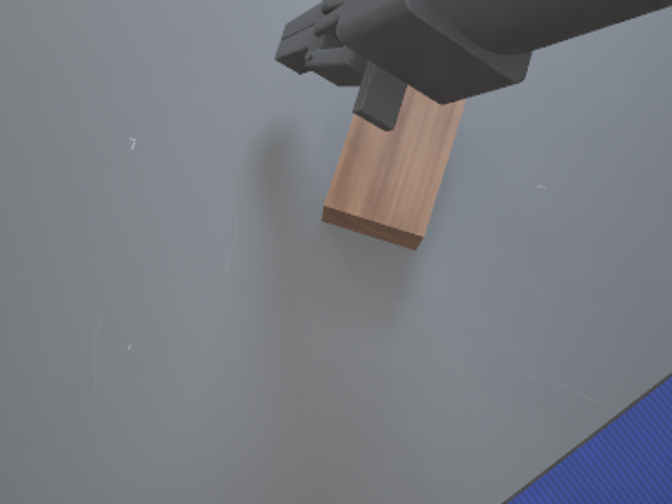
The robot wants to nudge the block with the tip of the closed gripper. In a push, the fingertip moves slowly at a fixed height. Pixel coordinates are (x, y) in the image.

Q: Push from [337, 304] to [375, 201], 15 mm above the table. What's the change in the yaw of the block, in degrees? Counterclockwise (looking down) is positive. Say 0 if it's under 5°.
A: 0
